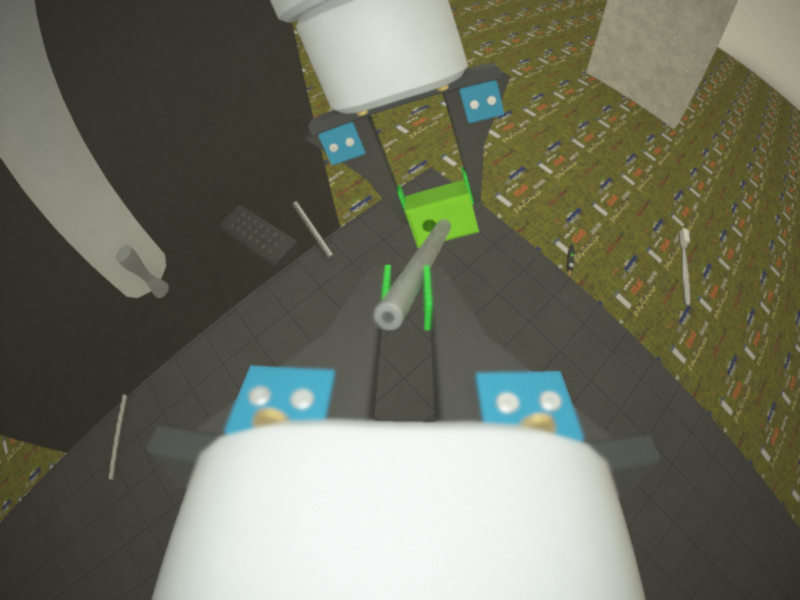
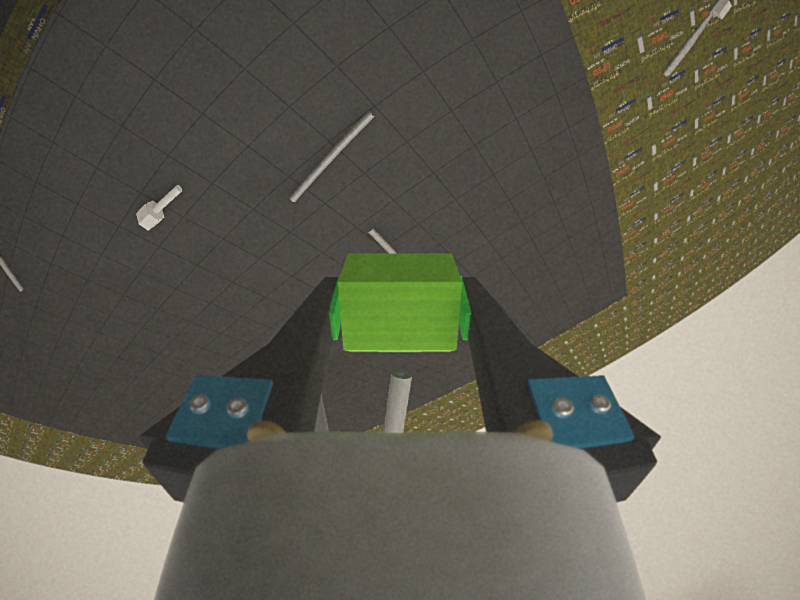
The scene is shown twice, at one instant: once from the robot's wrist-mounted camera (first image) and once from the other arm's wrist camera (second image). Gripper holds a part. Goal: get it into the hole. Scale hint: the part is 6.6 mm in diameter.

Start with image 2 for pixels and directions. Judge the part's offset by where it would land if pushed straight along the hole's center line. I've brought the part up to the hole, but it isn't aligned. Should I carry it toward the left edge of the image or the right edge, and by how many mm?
The left edge, 7.2 mm
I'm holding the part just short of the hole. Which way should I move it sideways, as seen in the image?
Left.
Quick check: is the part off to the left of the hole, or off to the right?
It's off to the right.
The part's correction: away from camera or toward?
Away from the camera.
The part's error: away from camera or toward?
Toward the camera.
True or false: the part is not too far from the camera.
True
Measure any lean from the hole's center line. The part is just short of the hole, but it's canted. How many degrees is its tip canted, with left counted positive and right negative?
-8.1°
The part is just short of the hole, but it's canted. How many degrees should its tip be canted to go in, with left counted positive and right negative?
+8.1°
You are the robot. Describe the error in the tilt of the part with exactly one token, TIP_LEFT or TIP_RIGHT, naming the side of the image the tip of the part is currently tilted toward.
TIP_RIGHT
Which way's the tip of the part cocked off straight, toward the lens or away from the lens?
Away
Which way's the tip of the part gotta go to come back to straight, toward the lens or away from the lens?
Toward
